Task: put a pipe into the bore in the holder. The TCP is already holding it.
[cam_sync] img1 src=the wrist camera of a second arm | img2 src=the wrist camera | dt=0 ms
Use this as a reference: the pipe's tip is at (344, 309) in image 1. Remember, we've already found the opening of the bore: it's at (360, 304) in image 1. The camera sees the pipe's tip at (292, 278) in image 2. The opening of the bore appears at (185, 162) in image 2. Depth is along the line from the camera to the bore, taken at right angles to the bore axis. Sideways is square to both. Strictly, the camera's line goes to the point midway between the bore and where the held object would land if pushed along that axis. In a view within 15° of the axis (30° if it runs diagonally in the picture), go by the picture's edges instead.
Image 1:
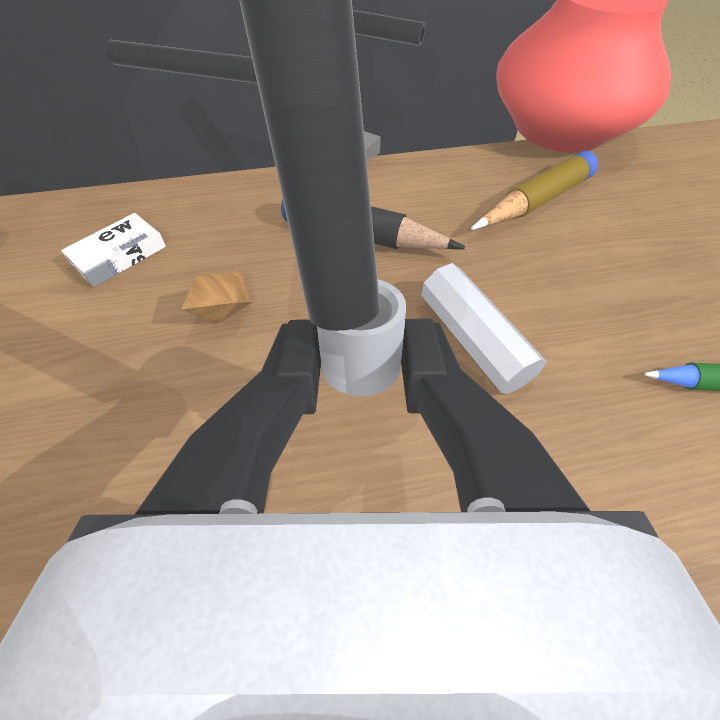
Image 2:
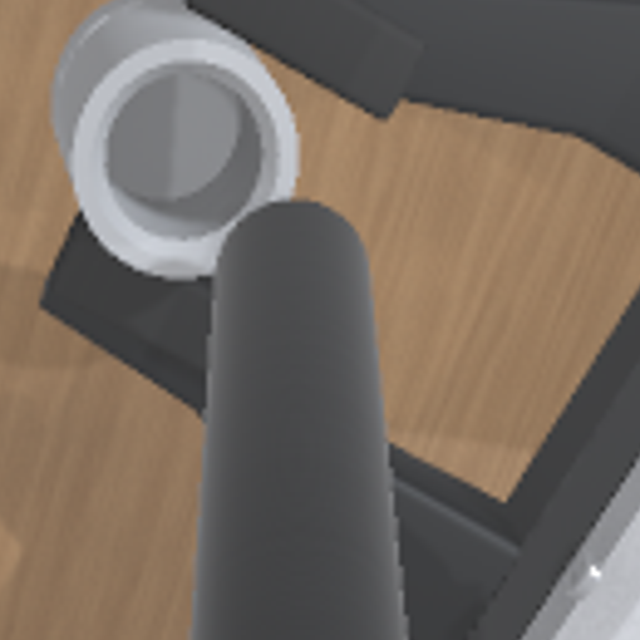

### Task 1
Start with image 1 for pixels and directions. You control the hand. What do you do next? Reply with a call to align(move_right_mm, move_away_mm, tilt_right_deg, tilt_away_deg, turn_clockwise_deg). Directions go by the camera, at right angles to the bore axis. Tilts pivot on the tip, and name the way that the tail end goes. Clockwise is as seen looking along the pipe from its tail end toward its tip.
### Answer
align(3.8, 12.2, 6, -9, 0)
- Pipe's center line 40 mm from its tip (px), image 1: (309, 87)
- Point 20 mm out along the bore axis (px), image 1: (360, 231)
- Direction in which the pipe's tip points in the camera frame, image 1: [0.11, 0.77, 0.62]
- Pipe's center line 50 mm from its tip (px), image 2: (295, 497)
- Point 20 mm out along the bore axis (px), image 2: (217, 224)
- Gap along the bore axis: 8.8 mm
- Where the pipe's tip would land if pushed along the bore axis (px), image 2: (276, 250)
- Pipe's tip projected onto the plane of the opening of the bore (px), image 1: (345, 339)
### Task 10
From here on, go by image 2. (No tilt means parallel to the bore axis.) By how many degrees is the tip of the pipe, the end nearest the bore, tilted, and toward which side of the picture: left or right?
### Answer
9° to the right
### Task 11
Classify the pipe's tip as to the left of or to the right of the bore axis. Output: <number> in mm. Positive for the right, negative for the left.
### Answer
3.6
